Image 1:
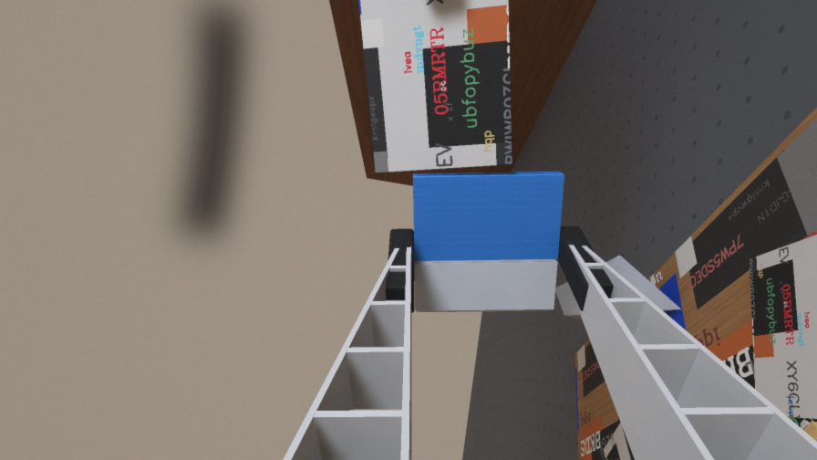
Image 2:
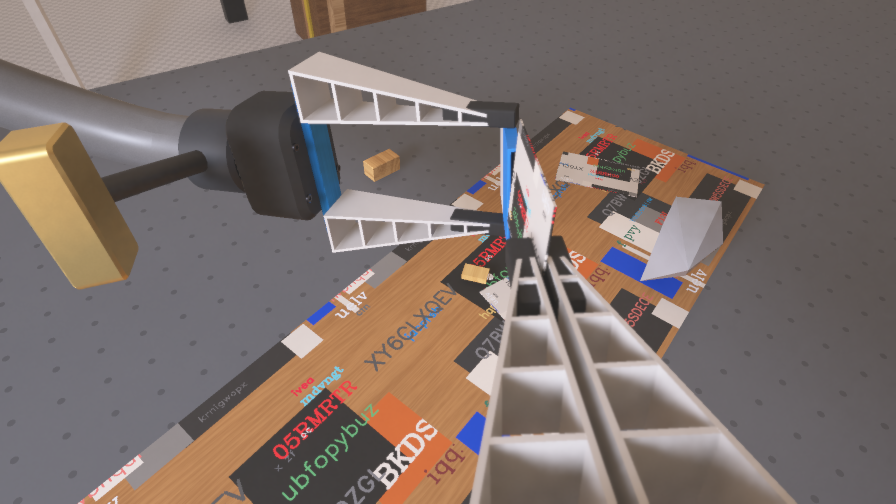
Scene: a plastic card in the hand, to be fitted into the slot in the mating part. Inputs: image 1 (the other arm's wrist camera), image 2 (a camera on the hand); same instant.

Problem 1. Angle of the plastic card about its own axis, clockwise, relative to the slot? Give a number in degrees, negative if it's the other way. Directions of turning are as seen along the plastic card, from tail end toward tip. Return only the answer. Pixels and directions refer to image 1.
6

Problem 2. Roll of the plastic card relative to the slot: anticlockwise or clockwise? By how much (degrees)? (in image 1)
Clockwise, 6°

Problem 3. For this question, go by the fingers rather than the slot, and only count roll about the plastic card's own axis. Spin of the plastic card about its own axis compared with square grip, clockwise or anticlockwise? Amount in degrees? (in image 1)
Clockwise, 6°

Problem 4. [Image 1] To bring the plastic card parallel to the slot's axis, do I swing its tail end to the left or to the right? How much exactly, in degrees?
Right, 4°

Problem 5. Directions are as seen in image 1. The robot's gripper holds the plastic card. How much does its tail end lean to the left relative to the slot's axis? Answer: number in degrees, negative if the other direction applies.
4

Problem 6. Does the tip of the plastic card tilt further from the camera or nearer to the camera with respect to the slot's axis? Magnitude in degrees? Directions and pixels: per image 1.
Nearer, 2°

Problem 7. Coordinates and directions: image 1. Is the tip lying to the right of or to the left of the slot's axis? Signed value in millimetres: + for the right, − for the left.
-17.8

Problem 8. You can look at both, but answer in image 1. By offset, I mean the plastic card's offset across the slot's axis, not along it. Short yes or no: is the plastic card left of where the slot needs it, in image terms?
Yes
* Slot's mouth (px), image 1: (487, 173)
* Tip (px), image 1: (442, 168)
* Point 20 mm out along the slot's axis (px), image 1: (488, 122)
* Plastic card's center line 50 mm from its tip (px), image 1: (434, 33)
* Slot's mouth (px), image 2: (513, 201)
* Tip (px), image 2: (514, 173)
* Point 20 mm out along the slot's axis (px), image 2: (516, 223)
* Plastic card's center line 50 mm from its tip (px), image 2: (528, 224)
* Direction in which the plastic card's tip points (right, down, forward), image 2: [-0.01, -0.55, 0.84]
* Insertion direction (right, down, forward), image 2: [0.02, -0.60, 0.80]
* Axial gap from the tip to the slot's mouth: 2.4 mm
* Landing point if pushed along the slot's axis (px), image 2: (513, 170)
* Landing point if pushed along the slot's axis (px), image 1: (442, 174)
